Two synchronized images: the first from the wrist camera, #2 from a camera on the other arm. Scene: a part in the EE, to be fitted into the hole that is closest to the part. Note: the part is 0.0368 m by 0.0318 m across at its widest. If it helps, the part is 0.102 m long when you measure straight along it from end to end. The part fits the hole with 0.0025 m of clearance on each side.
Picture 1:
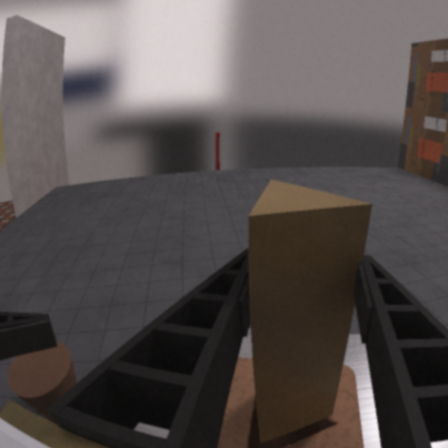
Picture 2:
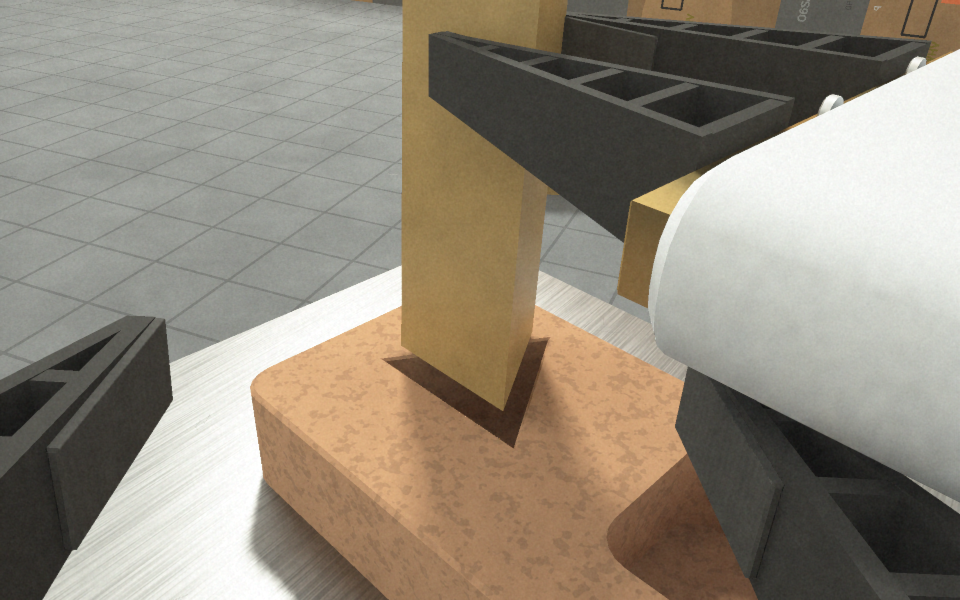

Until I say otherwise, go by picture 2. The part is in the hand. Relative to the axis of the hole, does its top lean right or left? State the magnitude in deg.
right, 1°
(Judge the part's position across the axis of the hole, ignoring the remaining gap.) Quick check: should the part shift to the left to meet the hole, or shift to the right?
It should shift to the right.
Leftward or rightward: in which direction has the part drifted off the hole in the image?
Leftward
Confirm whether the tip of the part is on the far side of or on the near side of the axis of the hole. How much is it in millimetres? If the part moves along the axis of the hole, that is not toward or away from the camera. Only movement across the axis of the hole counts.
far side, 5 mm
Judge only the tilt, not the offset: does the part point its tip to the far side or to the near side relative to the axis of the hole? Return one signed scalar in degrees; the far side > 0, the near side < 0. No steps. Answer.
-1
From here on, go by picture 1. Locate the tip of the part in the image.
x=287, y=412
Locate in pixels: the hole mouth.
x=280, y=421
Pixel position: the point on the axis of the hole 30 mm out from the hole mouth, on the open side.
x=278, y=382
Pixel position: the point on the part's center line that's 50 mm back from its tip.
x=290, y=336
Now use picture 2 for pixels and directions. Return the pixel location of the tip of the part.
x=478, y=360
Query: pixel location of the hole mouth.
x=482, y=377
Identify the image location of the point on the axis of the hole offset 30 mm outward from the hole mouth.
x=487, y=275
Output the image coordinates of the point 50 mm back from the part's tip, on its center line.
x=490, y=178
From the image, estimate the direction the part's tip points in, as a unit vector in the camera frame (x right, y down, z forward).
[-0.06, 0.86, 0.50]
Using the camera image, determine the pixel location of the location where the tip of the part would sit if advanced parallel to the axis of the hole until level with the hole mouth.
x=478, y=365
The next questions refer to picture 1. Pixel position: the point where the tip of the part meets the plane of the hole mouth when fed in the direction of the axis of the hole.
x=287, y=414
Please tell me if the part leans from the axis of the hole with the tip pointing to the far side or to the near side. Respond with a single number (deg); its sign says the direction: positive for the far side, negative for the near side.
0
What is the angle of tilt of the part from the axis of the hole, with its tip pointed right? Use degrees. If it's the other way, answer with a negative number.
-1
